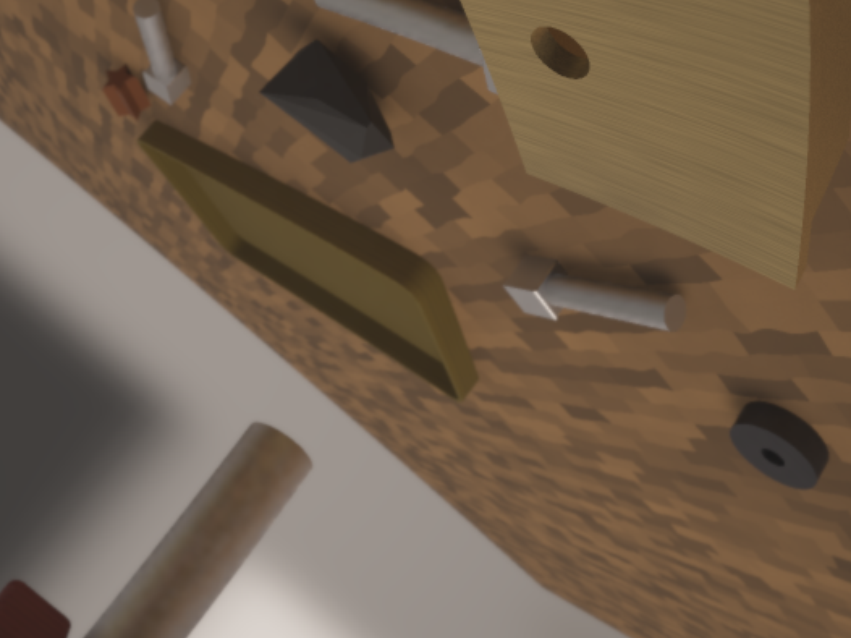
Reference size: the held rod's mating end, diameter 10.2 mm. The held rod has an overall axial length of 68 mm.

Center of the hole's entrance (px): (559, 53)
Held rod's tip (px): (280, 447)
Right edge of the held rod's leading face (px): (311, 469)
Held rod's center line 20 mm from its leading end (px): (191, 566)
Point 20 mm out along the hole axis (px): (493, 142)
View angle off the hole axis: 55 degrees
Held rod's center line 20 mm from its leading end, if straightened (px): (184, 560)
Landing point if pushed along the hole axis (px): (571, 70)

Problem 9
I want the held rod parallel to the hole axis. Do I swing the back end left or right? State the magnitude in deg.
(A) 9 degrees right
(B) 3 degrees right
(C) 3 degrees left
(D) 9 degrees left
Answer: C

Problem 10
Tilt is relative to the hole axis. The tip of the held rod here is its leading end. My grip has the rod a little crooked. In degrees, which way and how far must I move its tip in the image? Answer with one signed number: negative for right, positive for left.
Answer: -3°

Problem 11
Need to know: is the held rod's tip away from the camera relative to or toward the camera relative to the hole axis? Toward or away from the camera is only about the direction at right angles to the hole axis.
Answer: Away

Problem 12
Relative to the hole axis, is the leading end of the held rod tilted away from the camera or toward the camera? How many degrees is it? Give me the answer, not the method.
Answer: 18 degrees away
